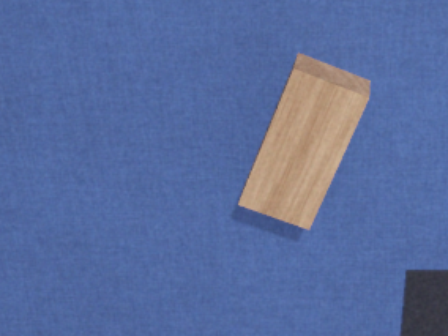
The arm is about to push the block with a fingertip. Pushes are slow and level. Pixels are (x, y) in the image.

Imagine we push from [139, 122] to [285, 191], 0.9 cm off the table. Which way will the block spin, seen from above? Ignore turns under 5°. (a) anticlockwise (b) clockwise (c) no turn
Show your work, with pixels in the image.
In the image, it goes mostly right.
The center of mass is at [303, 143].
The push's line passes below the center of mass.
Pushing right, below the center of mass, turns it counterclockwise.
Answer: a
